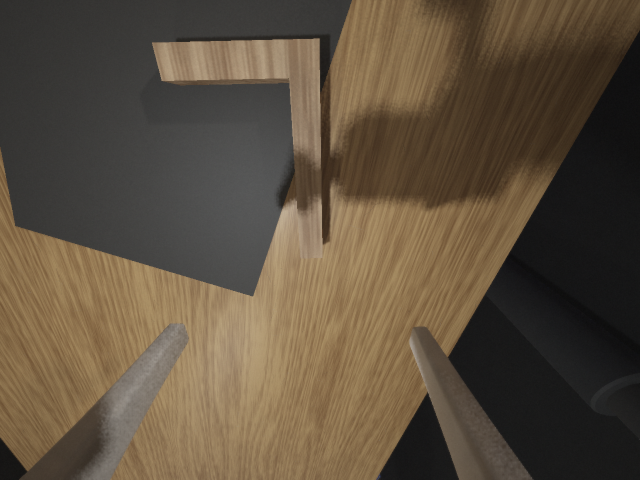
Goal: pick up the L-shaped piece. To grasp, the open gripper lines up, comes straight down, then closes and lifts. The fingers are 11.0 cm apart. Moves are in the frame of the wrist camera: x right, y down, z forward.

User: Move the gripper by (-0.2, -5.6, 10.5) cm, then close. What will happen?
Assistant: It's held firmly, and lifts cleanly.

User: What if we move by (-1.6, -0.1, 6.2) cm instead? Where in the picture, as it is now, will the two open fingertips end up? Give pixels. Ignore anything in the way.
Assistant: (210, 299) and (357, 301)

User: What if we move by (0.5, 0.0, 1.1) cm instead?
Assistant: (207, 323) and (412, 326)

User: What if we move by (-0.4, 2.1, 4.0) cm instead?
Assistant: (214, 340) and (381, 343)

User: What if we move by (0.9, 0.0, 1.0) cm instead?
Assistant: (214, 324) and (421, 327)
